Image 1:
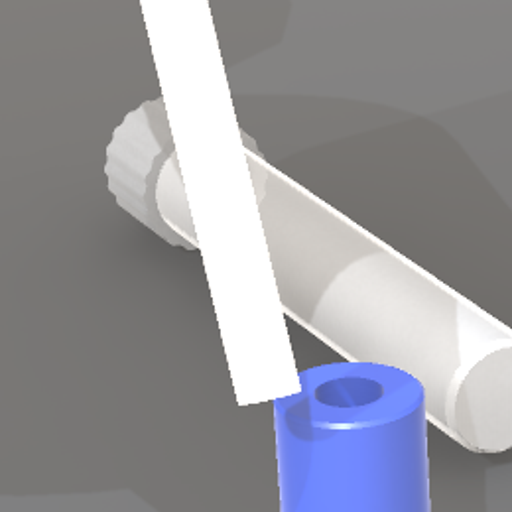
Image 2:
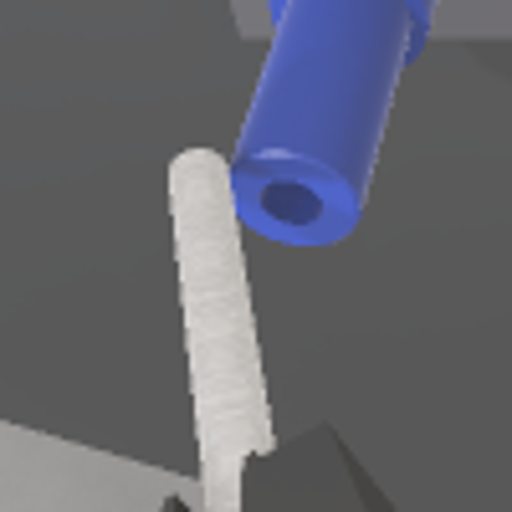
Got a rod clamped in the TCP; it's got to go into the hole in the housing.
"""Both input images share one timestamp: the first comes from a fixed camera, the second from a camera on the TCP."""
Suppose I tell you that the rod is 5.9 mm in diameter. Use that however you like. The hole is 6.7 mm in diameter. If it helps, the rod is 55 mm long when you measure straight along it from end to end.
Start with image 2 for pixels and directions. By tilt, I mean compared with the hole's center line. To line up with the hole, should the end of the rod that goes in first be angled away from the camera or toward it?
toward

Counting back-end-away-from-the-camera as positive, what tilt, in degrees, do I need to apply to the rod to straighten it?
18 degrees

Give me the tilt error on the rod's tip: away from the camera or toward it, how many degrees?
Away from the camera, 18°

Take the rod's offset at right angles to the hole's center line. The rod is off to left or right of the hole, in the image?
Left

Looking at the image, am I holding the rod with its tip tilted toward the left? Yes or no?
Yes

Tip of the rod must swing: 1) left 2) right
2

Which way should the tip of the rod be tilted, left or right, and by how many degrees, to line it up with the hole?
Right, 17 degrees

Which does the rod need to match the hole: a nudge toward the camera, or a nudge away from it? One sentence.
It needs a nudge away from the camera.
